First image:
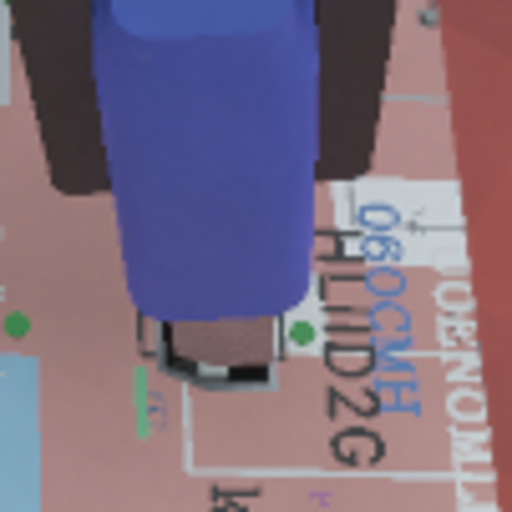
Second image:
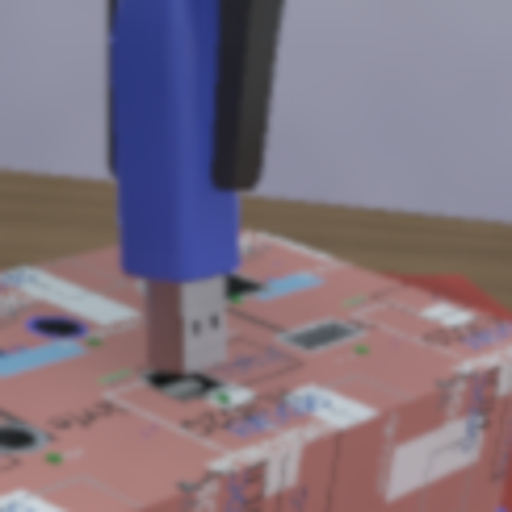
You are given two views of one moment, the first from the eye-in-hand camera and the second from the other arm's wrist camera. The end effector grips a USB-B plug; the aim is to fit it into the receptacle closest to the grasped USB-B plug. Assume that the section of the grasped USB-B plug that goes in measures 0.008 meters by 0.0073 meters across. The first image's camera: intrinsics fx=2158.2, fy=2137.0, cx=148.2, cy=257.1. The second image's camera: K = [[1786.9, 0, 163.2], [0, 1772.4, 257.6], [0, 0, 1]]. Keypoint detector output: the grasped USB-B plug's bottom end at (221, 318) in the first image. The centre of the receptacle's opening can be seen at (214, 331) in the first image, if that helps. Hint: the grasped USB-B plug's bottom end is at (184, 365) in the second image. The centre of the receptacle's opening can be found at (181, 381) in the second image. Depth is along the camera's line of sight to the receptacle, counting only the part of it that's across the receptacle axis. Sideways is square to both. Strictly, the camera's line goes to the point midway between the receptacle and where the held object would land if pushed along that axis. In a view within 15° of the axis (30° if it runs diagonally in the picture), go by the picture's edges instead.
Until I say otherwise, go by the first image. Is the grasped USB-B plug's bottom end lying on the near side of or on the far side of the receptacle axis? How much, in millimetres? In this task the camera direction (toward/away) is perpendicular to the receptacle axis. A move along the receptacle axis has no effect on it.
Far side, 0.1 mm

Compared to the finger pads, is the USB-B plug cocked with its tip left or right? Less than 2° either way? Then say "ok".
ok
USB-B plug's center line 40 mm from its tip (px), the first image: (204, 35)
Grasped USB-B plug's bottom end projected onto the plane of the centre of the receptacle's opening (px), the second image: (182, 382)
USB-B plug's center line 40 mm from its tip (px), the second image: (171, 46)

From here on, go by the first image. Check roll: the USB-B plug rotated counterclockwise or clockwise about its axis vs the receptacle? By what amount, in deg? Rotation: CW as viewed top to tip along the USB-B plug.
0°

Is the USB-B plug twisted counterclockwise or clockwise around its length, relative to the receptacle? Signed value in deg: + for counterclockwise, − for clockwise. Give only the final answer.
0

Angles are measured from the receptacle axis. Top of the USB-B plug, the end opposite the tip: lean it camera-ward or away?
Away

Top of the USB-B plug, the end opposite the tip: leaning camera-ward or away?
Camera-ward
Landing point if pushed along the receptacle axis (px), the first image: (216, 331)

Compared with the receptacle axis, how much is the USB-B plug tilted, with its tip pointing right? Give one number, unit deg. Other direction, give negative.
+11

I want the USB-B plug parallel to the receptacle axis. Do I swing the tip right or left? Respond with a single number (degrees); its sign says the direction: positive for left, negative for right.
+11
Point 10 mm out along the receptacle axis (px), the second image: (191, 308)

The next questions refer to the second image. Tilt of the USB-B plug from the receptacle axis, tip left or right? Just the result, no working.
Right
